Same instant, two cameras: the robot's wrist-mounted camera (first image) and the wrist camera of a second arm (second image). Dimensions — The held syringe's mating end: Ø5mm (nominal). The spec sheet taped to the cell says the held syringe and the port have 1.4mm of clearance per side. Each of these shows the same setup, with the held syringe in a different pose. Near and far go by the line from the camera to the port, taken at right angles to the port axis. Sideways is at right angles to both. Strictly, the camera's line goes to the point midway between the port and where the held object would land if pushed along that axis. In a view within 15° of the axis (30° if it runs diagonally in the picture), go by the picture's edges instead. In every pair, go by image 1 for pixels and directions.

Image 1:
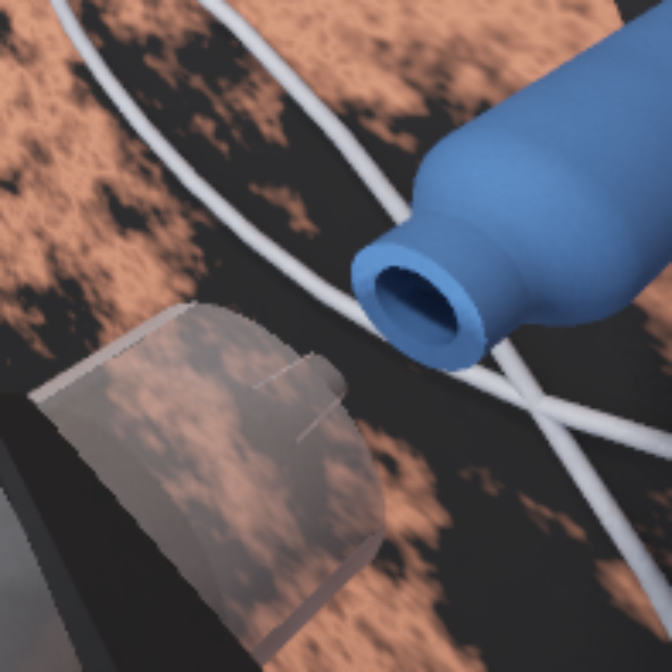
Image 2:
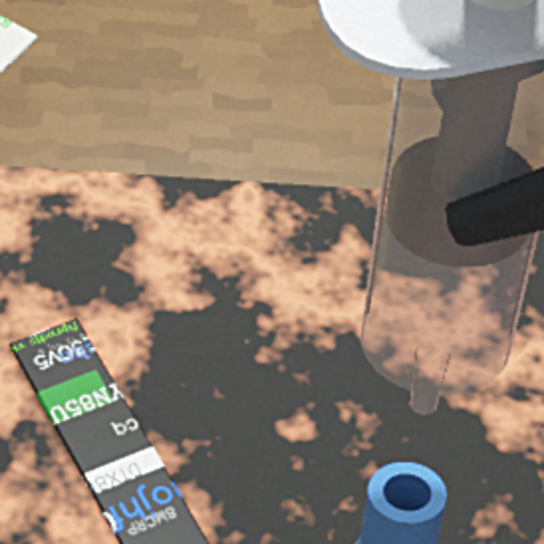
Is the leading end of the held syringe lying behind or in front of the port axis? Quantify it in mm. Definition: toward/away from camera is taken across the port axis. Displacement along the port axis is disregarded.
0 mm
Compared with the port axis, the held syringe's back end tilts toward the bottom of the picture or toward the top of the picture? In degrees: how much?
0°
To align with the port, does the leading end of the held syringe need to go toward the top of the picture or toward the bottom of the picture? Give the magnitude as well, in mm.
0 mm
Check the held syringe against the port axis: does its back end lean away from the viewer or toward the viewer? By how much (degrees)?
0°
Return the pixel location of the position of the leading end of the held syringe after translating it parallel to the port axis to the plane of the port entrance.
(415, 305)

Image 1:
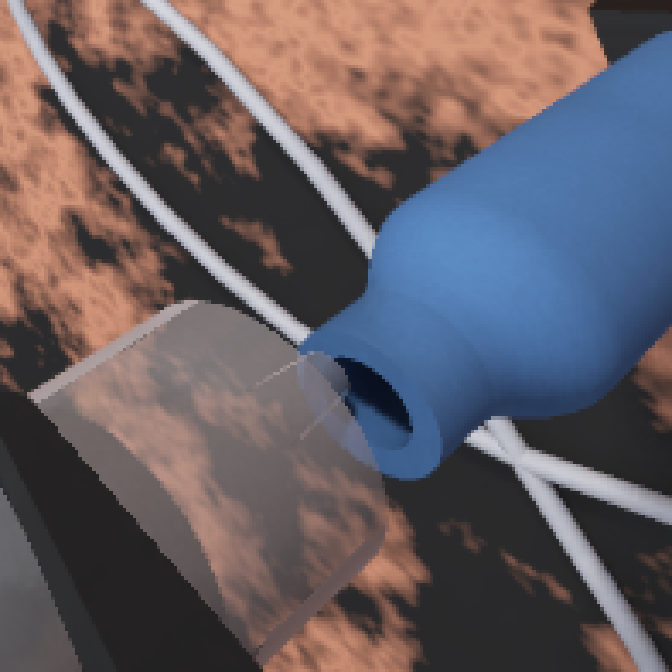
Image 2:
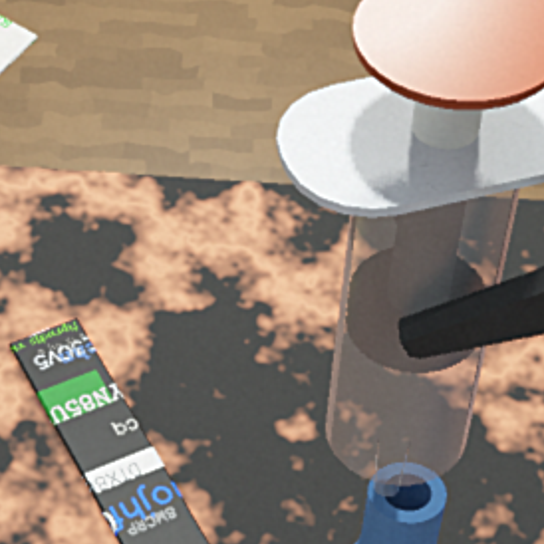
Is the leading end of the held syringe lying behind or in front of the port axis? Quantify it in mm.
Behind, 1 mm
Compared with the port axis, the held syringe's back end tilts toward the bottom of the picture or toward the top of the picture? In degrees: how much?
0°
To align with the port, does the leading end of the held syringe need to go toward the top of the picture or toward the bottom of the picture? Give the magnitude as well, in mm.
Down, 3 mm
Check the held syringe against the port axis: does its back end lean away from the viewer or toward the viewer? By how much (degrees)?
Away, 1°
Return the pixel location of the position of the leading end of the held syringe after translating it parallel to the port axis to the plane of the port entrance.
(327, 373)

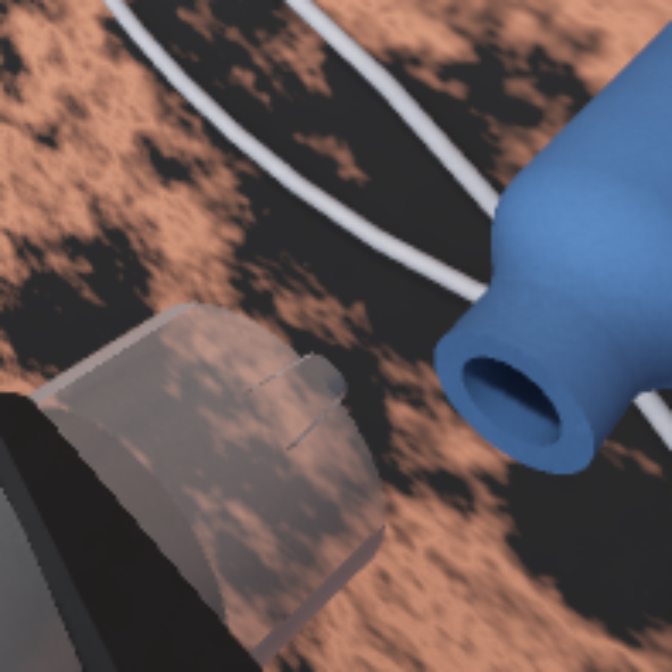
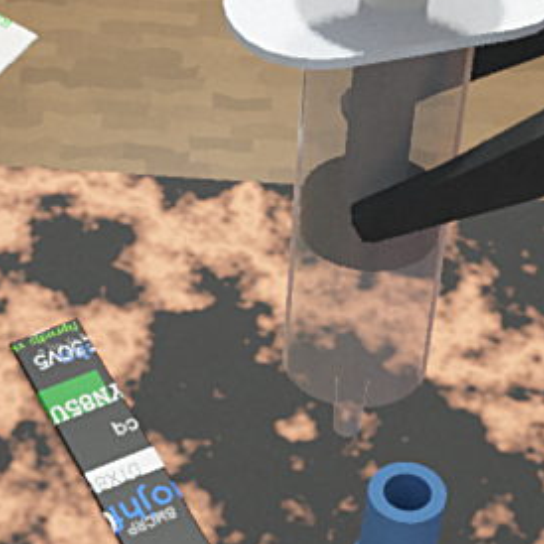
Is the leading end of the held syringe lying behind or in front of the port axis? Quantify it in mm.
Behind, 3 mm
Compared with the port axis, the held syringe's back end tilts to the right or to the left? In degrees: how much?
Left, 3°
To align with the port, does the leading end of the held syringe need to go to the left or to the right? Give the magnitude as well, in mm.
Right, 11 mm
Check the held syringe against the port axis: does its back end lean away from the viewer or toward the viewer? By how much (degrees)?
Toward, 6°
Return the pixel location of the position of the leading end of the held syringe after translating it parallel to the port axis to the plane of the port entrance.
(382, 317)

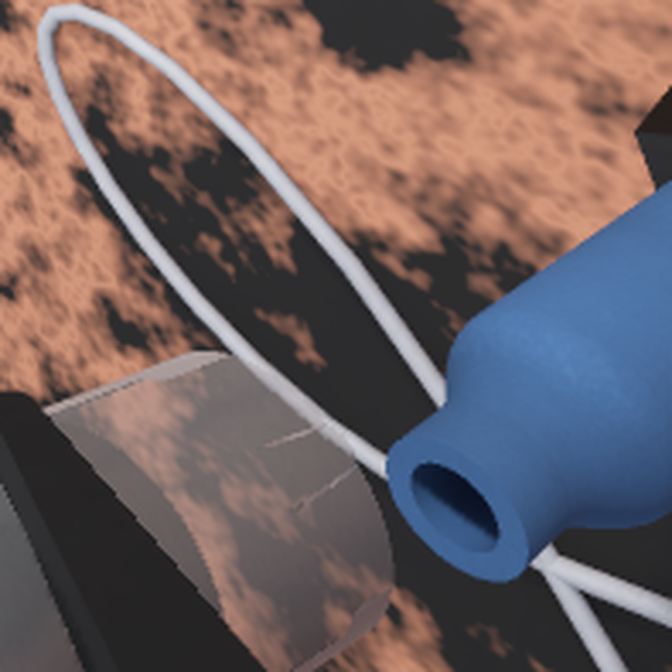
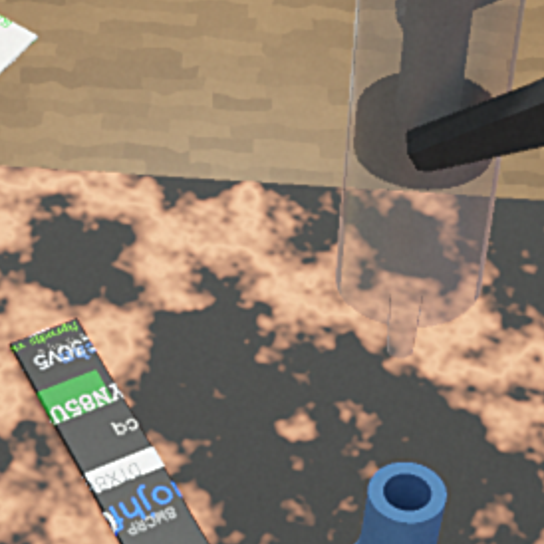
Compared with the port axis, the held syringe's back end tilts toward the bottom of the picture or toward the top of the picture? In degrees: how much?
Up, 3°
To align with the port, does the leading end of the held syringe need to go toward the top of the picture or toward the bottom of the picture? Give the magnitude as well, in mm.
Down, 8 mm
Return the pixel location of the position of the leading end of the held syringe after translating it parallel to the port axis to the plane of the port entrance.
(425, 383)
